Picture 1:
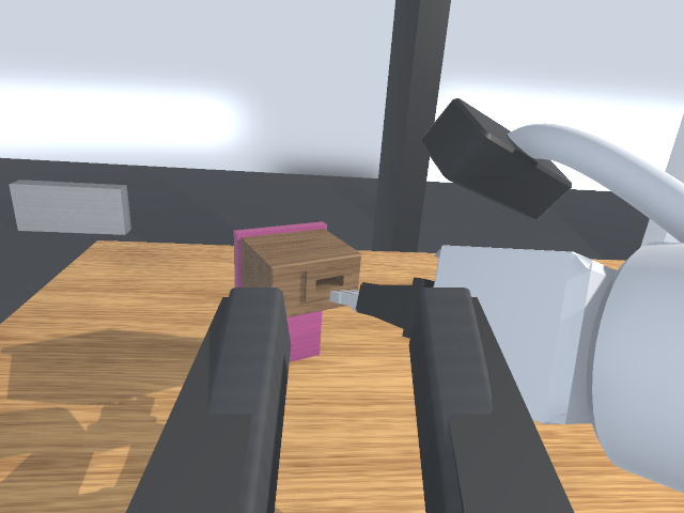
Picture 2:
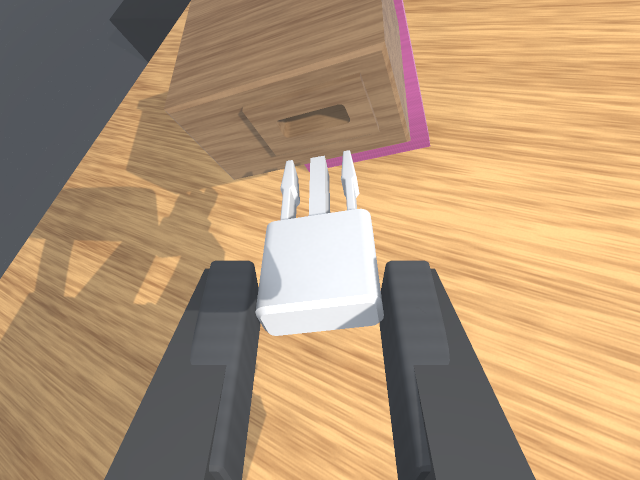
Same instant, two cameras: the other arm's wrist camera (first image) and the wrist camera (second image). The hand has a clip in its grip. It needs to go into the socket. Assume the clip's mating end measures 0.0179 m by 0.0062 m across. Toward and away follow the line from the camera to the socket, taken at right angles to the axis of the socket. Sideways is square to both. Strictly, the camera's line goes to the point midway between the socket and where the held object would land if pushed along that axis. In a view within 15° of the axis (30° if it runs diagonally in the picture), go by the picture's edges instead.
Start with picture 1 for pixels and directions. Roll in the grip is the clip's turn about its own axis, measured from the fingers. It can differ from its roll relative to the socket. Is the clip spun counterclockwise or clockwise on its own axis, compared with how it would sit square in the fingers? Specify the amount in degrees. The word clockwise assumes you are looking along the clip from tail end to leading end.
counterclockwise, 11°
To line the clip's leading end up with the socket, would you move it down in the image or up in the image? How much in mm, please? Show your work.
Leading end at [341, 295], socket at [329, 283]
Gap along the axis ≈ 12.4 mm
Pushed straight in, it lands at [331, 286]
Its miss has a component of 2.0 px down in the image
Scale that way ≈ 1.68 px/mm
Offset = 2.0 / 1.68 = 1.2 mm
Final answer: up, 1.2 mm
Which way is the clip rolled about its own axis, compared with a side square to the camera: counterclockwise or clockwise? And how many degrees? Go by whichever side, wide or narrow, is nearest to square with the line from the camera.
counterclockwise, 12°
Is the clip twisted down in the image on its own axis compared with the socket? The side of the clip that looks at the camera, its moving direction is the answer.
no
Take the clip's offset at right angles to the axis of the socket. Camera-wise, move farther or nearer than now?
Nearer
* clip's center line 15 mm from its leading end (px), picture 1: [357, 298]
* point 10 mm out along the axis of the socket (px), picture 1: [337, 289]
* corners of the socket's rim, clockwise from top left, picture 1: [315, 279], [344, 275], [343, 286], [315, 290]
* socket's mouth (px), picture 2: [312, 121]
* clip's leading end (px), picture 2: [320, 165]
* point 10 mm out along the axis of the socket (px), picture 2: [311, 152]
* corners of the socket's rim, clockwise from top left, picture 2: [274, 121], [343, 103], [351, 122], [285, 138]
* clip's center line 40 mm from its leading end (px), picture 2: [320, 296]
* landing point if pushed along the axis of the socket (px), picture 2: [320, 127]
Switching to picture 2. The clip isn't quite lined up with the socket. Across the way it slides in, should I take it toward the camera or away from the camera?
toward
